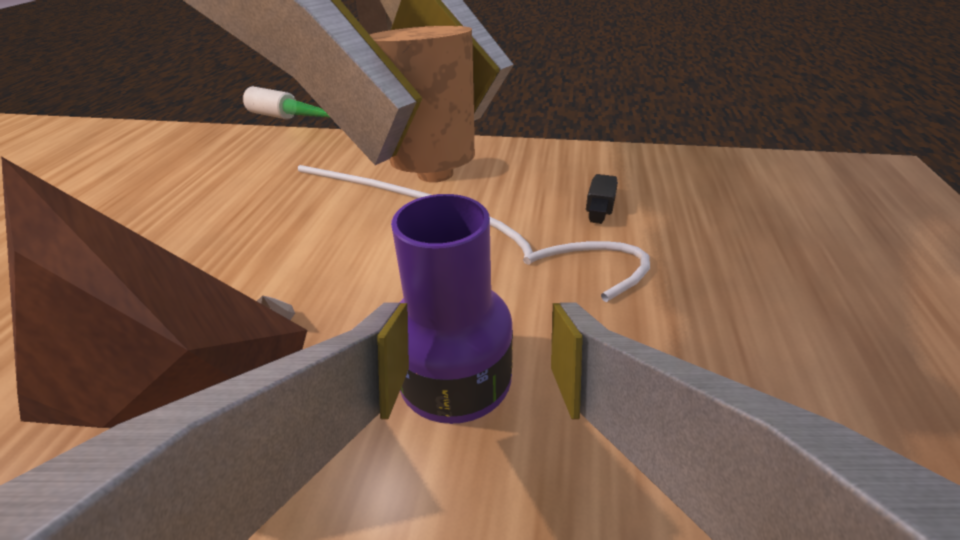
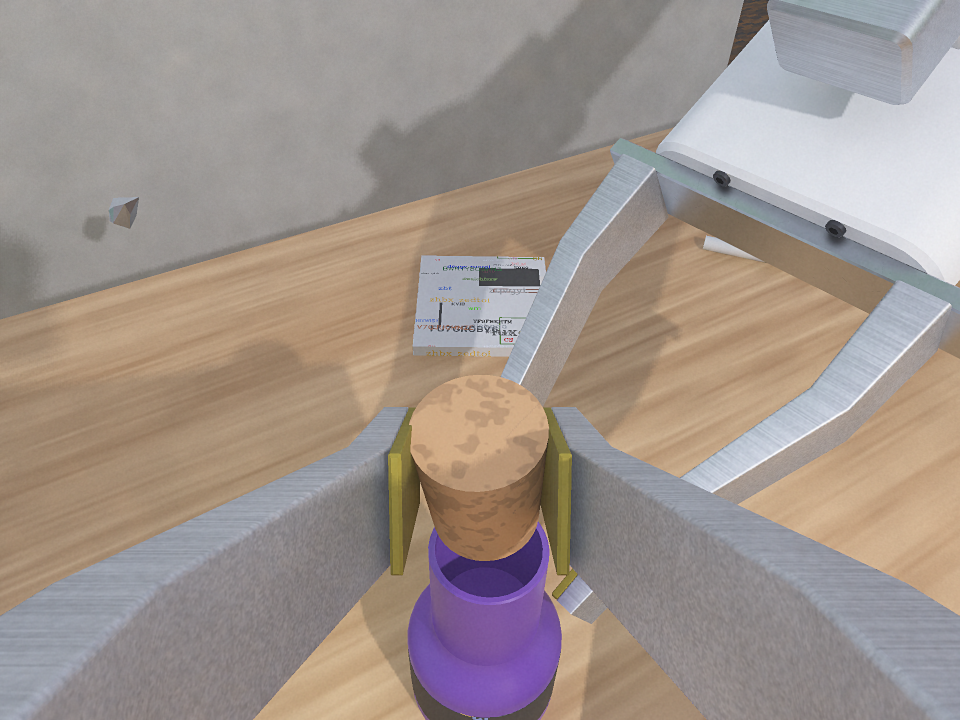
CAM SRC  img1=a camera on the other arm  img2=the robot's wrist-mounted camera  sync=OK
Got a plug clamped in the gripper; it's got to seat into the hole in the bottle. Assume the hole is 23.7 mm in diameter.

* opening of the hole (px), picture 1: (440, 218)
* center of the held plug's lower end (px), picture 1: (432, 157)
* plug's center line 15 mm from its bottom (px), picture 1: (425, 96)
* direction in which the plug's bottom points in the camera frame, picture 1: [0.06, 0.85, 0.52]
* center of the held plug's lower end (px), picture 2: (485, 510)
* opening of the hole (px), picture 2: (488, 547)
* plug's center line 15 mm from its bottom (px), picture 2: (482, 471)
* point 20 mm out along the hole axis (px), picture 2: (491, 493)
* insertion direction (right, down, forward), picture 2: [-0.02, 0.72, 0.69]
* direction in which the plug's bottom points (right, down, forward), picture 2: [0.05, 0.64, 0.76]
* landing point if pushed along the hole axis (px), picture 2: (483, 555)
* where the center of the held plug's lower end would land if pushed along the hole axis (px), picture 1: (438, 213)
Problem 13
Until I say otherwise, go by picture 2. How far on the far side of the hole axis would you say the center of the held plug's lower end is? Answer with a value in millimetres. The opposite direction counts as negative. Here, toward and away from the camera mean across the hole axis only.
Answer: -2
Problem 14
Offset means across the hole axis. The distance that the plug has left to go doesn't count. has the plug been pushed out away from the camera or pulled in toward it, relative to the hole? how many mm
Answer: pulled in toward the camera, 2 mm
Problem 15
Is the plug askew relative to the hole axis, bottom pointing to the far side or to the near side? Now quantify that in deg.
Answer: 6° to the far side
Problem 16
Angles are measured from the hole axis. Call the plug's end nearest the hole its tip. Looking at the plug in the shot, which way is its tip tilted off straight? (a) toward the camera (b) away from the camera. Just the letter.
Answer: b
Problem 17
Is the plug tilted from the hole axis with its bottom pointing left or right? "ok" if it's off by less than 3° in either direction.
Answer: right
